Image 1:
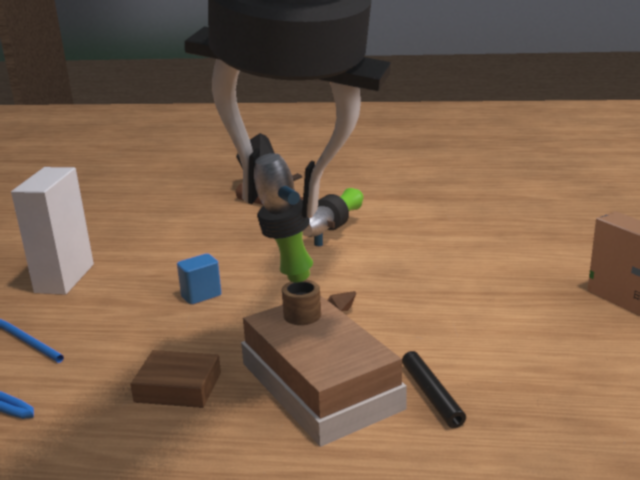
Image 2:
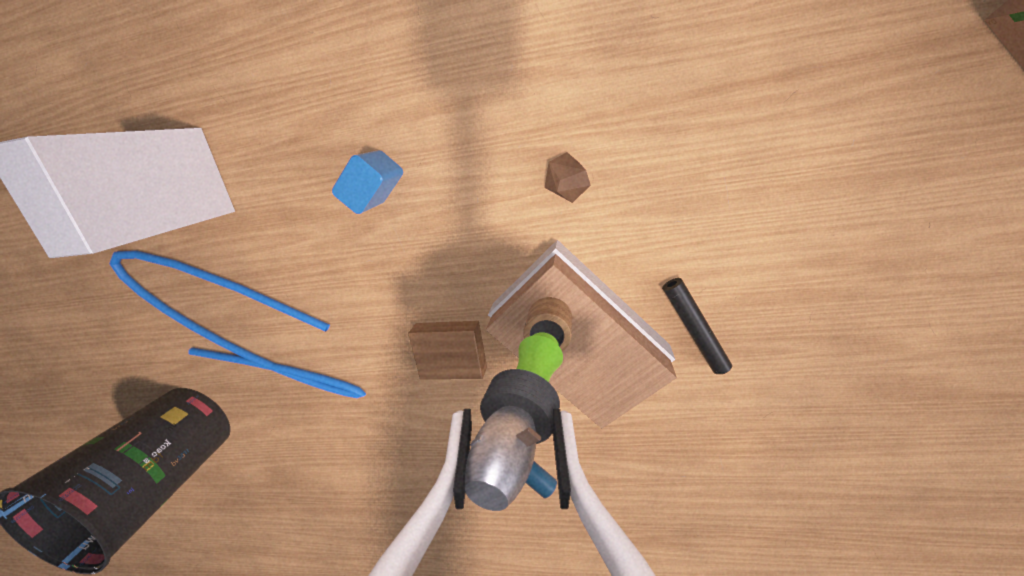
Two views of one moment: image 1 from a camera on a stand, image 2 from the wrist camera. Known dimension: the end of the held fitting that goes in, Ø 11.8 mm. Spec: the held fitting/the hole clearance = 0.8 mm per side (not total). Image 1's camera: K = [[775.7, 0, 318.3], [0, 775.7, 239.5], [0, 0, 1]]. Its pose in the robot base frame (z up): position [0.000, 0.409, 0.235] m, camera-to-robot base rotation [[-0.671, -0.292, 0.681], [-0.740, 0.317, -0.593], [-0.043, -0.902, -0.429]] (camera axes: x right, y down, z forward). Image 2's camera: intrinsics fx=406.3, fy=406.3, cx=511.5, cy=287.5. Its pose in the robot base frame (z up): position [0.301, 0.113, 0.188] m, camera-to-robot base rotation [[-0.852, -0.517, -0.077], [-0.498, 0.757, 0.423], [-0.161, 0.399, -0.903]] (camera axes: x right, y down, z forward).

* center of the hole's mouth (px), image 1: (300, 288)
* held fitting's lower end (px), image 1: (299, 276)
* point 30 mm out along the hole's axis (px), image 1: (297, 234)
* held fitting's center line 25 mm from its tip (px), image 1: (287, 233)
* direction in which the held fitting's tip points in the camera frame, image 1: [0.21, 0.85, 0.48]
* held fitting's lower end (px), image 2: (544, 344)
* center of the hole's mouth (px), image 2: (546, 335)
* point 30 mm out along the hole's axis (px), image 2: (539, 380)
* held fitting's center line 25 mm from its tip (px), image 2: (527, 388)
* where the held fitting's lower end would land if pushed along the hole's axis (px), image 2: (545, 335)
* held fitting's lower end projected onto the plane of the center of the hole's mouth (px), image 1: (299, 287)
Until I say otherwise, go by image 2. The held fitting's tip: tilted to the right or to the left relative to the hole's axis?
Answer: right
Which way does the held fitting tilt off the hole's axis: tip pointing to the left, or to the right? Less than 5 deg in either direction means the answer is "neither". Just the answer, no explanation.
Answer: right
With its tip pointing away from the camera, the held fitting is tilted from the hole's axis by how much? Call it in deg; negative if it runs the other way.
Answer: -7
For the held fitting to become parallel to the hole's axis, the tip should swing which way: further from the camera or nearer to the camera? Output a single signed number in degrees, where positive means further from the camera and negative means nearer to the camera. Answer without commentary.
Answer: +7
